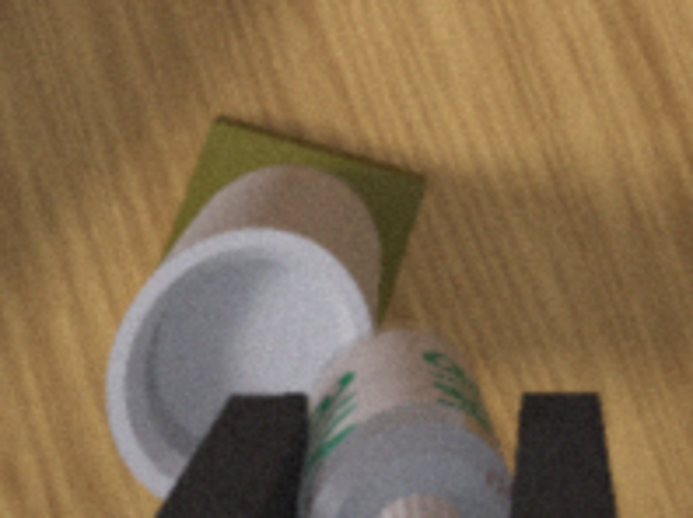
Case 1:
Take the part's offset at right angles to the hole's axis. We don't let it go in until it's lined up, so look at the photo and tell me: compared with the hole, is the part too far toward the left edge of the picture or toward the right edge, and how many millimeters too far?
Toward the right edge, 20 mm
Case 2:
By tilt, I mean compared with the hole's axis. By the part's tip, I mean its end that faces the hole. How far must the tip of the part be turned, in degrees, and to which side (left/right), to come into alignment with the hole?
5 degrees, right
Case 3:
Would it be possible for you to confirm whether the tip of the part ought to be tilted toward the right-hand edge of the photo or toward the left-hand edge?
It ought to be tilted toward the right-hand edge.
